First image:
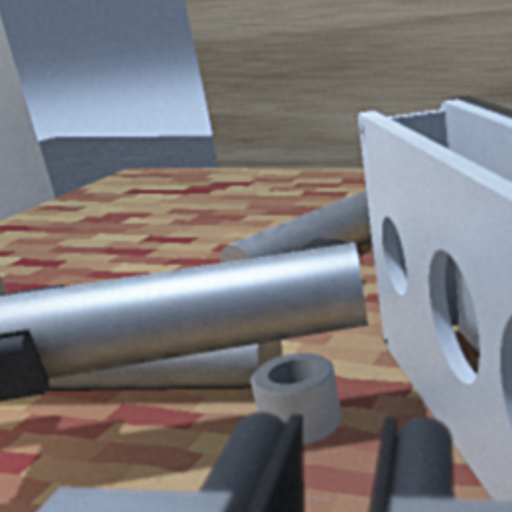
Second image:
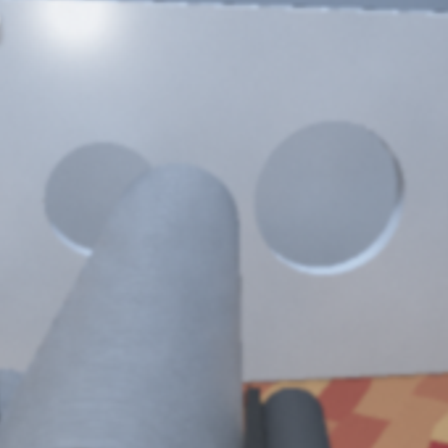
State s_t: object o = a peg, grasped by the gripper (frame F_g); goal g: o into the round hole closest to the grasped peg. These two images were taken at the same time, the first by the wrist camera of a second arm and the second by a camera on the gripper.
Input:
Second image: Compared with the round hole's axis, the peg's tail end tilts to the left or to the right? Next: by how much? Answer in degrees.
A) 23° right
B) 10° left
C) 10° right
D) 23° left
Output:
B
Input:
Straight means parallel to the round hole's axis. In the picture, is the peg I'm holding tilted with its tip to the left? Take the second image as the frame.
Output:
No
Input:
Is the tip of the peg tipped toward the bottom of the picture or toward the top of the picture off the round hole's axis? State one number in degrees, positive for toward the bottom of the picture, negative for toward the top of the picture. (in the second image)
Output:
-1
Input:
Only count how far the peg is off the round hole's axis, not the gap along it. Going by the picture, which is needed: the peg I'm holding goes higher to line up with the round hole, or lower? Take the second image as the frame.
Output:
higher
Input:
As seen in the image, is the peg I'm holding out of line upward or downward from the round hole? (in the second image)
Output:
downward
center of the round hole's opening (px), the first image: (393, 255)
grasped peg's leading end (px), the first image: (361, 284)
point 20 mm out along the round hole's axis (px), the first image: (345, 265)
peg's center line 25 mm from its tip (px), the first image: (293, 295)
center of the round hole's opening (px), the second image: (104, 200)
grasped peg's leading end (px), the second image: (177, 223)
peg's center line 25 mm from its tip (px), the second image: (170, 253)
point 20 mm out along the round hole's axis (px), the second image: (107, 218)
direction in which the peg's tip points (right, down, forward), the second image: [0.00, -0.31, 0.95]
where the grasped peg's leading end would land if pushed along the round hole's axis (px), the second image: (170, 207)
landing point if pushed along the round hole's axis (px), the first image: (408, 274)
